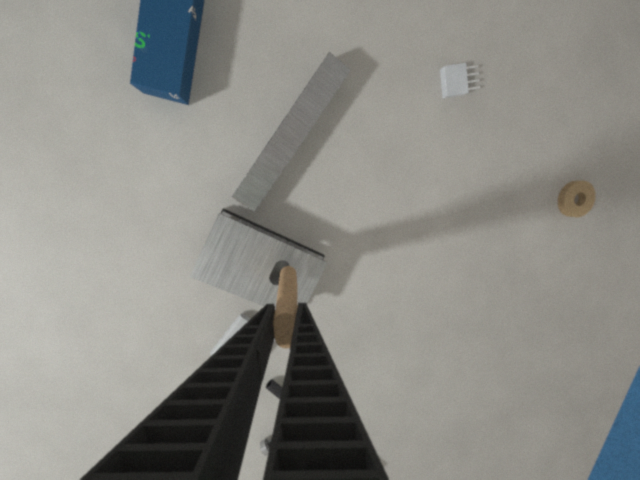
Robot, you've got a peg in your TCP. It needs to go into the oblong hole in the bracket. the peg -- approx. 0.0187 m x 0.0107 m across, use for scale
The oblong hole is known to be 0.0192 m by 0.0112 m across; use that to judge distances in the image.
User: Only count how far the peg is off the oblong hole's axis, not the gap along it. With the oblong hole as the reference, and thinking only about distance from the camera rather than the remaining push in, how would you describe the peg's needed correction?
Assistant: Closer to the camera

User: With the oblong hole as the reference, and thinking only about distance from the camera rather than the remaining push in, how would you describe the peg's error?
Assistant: Further from the camera than the target
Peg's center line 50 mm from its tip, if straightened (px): (294, 309)
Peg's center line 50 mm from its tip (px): (286, 318)
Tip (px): (288, 279)
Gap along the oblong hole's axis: 13 mm
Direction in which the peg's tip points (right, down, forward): [-0.07, -0.26, 0.96]
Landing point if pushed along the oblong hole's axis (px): (287, 273)
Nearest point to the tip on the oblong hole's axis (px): (280, 278)

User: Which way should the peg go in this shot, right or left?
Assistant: It should go left.

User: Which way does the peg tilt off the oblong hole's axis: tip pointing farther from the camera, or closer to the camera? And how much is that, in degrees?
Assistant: Closer, 5°

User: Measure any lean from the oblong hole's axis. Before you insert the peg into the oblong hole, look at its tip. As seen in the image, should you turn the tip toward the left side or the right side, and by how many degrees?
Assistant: The left side, 5 degrees

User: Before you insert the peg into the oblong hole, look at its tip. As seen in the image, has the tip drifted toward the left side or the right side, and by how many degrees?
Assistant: The right side, 5 degrees
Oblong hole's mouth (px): (279, 272)

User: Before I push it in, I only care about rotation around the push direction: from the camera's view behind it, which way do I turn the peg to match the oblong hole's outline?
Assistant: Clockwise
